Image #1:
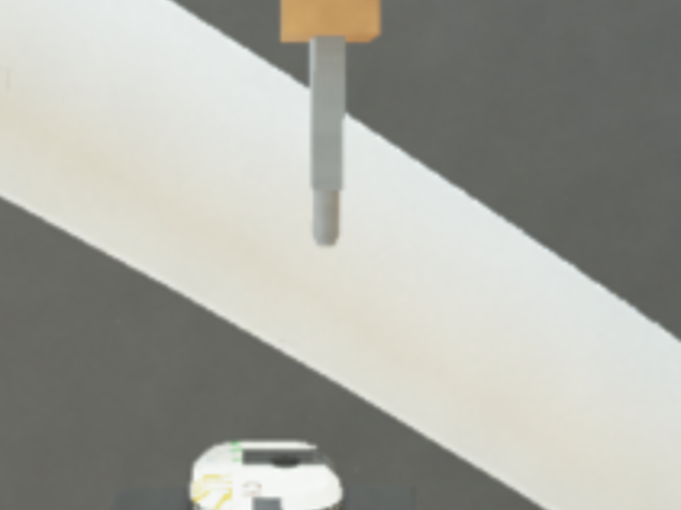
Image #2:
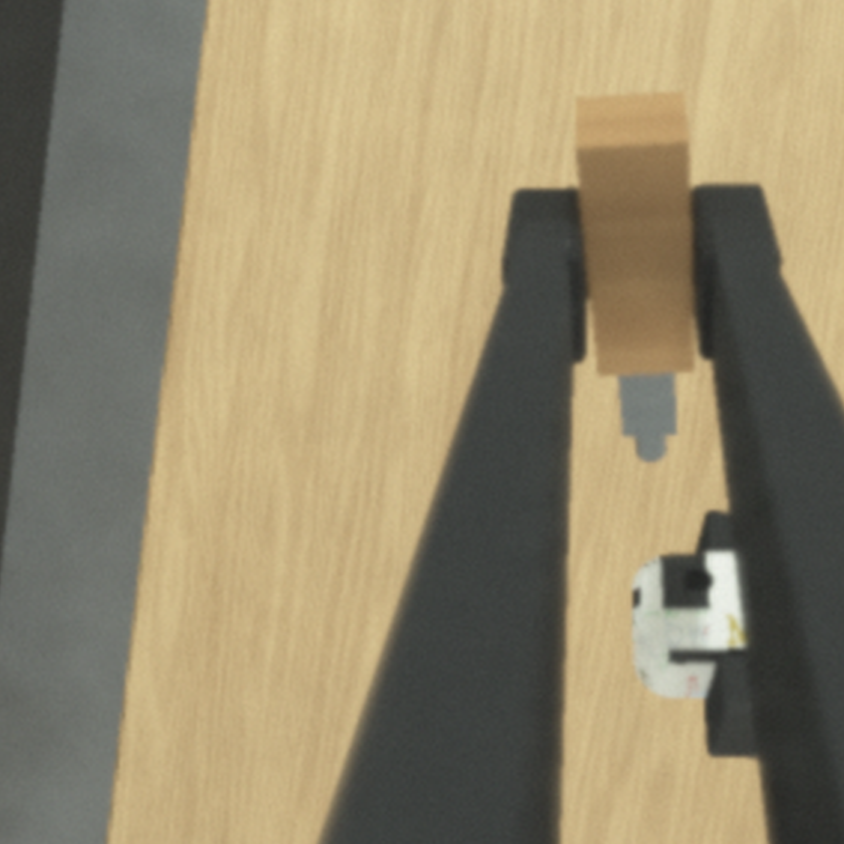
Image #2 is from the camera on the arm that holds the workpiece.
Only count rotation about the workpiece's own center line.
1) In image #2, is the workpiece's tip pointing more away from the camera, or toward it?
away
